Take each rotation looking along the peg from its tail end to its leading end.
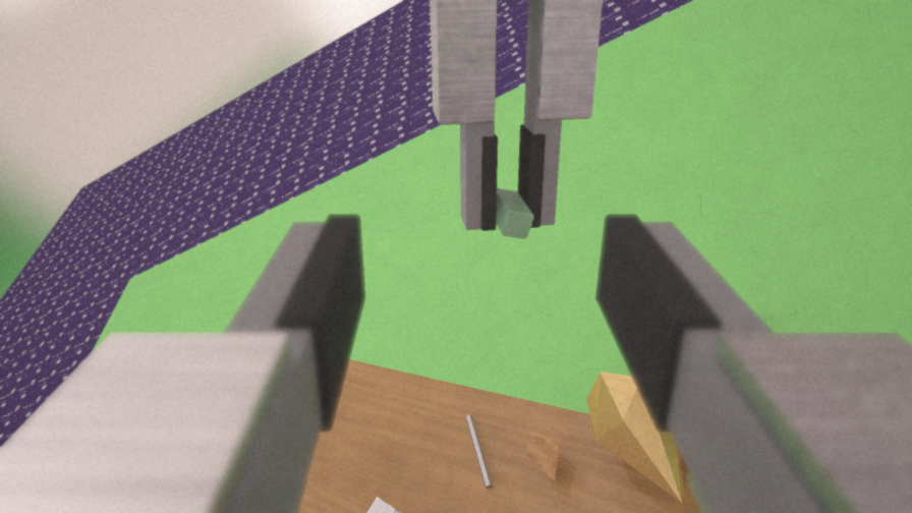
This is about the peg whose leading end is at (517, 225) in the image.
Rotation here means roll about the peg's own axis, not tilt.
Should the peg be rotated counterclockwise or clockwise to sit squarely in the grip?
clockwise

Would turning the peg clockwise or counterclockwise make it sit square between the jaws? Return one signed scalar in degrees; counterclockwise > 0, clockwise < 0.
-13
